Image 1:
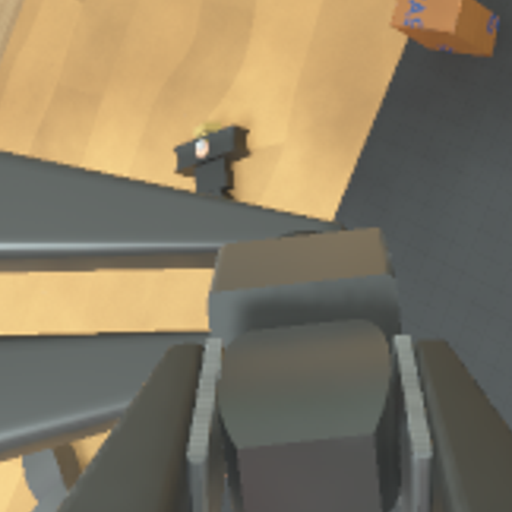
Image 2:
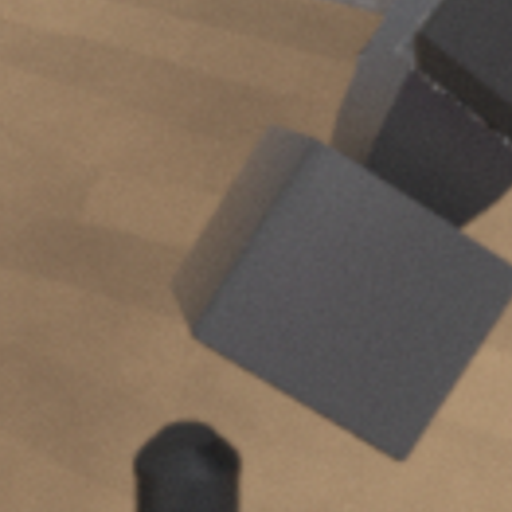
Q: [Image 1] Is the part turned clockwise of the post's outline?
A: No.

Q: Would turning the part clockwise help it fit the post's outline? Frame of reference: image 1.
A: Yes.

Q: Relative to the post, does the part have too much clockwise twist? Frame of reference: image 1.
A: No.

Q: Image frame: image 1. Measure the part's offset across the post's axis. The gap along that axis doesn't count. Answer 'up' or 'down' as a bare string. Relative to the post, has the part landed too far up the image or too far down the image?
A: down

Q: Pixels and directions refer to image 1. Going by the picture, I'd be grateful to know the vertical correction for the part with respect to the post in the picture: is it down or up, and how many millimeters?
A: Up, 7.3 mm

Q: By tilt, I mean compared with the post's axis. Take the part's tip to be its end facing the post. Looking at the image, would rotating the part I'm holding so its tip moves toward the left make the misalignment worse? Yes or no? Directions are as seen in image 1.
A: Yes

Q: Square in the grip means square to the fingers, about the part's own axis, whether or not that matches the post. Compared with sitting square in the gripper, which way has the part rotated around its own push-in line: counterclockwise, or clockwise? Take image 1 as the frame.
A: It has rotated counterclockwise, by 5.6 degrees.

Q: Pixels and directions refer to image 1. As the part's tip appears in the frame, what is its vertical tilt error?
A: Tip tilted up

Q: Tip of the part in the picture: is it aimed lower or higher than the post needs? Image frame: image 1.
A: higher

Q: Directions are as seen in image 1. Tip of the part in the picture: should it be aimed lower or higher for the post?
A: lower

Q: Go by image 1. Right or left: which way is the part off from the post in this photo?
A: It's off to the right.

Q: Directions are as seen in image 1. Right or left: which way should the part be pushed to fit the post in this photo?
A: It should be pushed to the left.
